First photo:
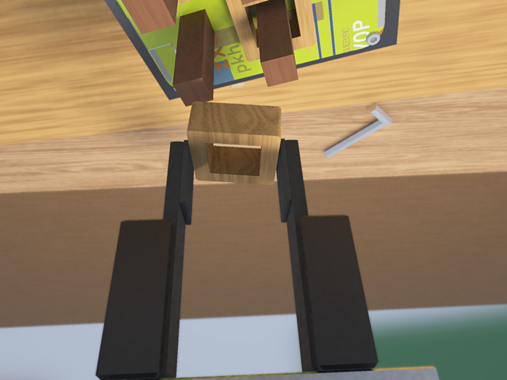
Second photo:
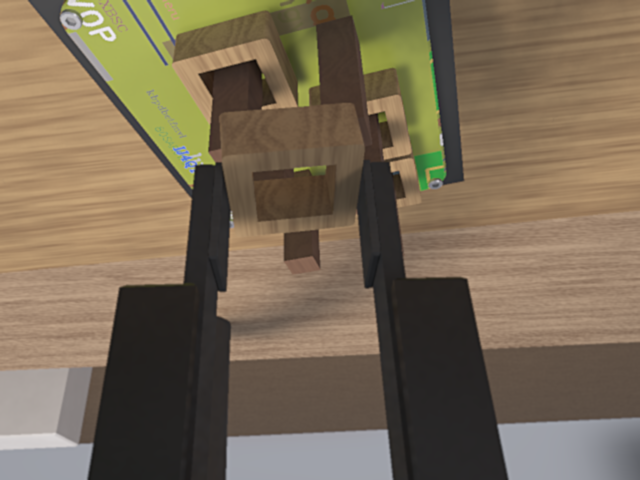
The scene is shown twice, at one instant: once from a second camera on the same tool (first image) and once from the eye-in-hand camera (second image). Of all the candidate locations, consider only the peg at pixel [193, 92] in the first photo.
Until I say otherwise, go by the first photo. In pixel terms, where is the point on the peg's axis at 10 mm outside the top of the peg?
(192,111)

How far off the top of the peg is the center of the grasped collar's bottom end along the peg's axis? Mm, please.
13.0 mm

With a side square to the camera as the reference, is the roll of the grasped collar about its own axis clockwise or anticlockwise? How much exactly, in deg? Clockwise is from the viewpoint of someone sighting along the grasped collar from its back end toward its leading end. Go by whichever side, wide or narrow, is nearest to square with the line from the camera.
4 degrees anticlockwise

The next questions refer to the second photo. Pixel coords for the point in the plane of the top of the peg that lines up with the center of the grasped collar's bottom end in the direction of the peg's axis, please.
(288,115)

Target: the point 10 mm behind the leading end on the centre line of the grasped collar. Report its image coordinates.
(293,183)

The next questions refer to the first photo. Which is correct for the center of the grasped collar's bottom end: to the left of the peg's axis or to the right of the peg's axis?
Right

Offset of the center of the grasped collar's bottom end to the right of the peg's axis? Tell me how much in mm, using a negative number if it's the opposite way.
17.0

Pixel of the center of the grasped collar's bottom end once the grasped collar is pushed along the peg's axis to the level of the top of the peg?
(236,107)

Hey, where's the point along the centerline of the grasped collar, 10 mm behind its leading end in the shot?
(235,152)

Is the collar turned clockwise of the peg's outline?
Yes.

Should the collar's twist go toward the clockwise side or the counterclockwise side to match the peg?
counterclockwise

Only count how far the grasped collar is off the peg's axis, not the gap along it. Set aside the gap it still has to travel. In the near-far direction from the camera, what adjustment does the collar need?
Move it nearer the camera.

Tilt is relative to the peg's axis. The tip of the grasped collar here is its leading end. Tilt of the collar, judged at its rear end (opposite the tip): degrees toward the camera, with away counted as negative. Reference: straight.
-2°

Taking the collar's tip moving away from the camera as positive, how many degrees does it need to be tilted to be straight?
2°

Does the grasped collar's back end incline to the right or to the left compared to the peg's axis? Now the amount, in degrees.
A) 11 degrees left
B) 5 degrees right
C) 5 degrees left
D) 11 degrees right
C

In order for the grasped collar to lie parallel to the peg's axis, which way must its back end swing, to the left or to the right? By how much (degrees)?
5 degrees right

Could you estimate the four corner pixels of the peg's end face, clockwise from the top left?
(172,85), (201,77), (213,100), (185,106)

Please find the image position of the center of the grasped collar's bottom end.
(237,131)

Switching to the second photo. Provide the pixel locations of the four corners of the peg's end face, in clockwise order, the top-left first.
(321,126), (363,117), (372,144), (332,153)

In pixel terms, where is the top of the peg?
(347,135)

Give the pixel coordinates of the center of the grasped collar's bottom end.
(289,153)

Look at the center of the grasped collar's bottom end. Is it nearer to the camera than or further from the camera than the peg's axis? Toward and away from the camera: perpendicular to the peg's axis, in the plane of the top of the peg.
Nearer

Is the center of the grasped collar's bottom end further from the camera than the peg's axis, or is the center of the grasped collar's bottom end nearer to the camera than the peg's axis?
Nearer

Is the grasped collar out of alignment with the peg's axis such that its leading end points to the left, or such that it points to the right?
Left

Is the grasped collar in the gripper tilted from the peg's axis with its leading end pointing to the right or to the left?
Left
